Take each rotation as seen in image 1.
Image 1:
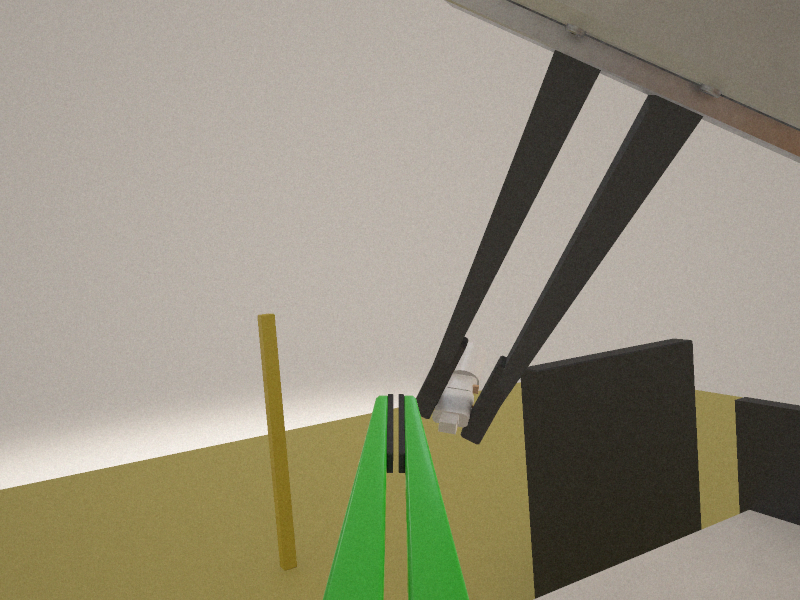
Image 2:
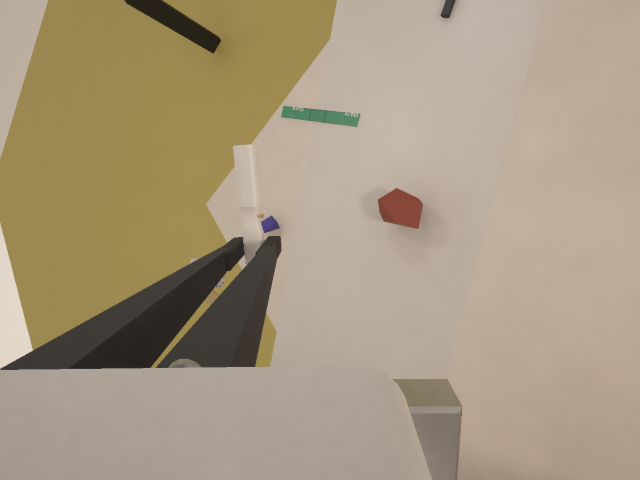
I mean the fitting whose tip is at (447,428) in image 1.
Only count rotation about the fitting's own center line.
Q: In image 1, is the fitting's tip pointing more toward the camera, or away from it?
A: toward
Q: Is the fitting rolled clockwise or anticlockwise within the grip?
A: anticlockwise
